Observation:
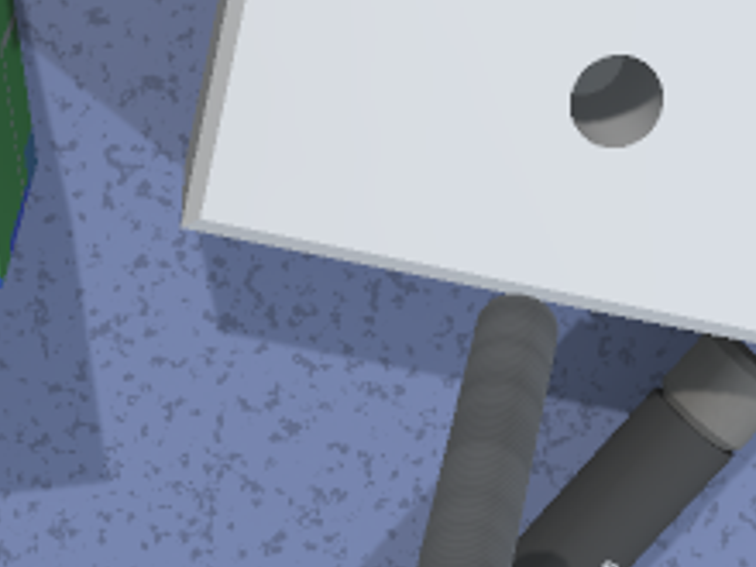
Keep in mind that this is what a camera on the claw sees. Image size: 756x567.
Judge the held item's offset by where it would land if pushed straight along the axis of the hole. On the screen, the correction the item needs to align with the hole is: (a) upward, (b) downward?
(a) upward

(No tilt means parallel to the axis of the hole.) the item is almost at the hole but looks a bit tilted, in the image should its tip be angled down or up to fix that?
its tip should be angled down.

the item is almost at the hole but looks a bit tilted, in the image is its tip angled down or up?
its tip is angled up.

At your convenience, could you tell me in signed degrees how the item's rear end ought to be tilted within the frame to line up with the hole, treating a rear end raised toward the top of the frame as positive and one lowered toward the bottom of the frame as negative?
+17°

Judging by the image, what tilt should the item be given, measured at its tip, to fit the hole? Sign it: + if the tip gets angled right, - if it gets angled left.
-12°

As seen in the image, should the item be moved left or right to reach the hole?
Right

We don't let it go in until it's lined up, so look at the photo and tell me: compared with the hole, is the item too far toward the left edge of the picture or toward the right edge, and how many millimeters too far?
Toward the left edge, 12.7 mm

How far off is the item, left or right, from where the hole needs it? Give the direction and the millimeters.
12.7 mm left
